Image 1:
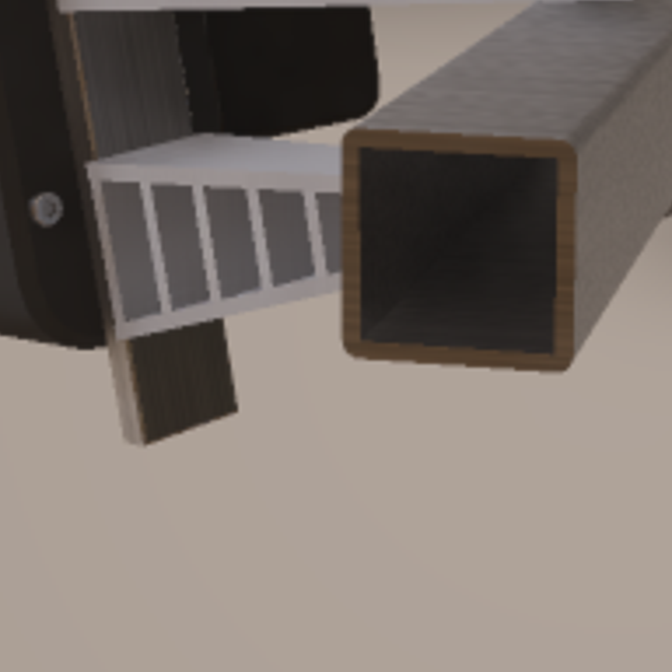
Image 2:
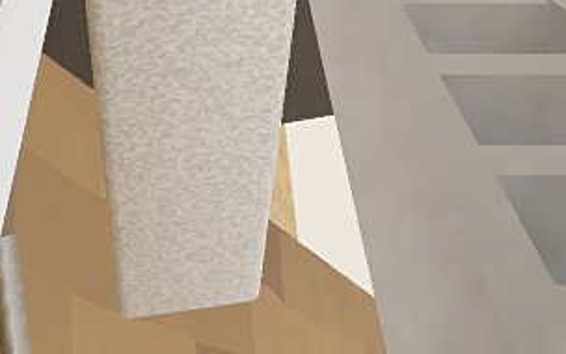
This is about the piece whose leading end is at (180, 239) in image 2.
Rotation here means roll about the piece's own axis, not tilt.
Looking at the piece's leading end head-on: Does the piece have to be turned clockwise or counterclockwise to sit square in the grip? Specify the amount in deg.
8 deg counterclockwise

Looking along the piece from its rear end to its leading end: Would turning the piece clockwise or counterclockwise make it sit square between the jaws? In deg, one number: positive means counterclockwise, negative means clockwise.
-8

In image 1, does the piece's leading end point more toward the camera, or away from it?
toward

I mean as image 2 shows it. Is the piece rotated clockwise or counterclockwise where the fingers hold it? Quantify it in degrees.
8 deg counterclockwise
